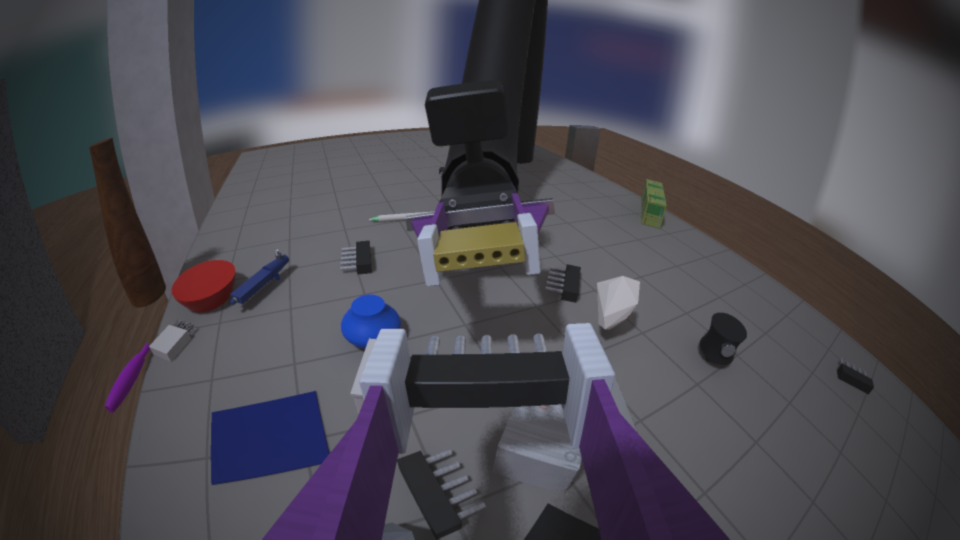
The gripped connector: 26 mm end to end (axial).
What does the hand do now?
Twist the gripped connector 5 degrees counterclockwise, as seen from its tail end. Move the gripped connector 2.2 mm left and 4.0 mm closer to the camera. Then guide it straight in.
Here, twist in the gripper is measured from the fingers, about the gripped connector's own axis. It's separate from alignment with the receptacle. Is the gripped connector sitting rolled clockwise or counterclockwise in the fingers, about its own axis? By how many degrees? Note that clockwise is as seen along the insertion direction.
0 degrees
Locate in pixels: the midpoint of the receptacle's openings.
(479, 258)
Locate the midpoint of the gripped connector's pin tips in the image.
(486, 339)
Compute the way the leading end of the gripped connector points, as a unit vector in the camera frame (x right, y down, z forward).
[0.01, -0.39, 0.92]
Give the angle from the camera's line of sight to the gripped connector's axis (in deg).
34 degrees
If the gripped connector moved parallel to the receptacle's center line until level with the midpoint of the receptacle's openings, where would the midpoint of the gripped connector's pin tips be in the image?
(484, 266)
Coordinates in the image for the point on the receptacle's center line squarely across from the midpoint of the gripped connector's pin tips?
(479, 328)
